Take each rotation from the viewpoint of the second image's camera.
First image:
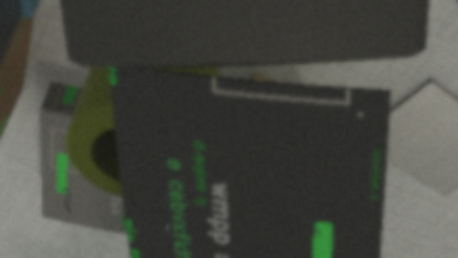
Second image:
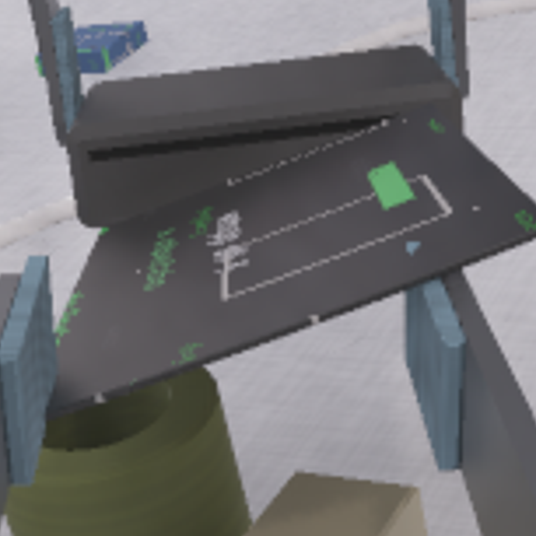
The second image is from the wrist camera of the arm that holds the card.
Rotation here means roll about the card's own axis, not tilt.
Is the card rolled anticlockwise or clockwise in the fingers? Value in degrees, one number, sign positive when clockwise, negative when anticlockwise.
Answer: -19
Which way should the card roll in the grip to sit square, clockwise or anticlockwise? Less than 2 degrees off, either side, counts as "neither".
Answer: clockwise
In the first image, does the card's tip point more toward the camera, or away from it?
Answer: toward
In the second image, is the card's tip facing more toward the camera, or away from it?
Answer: away
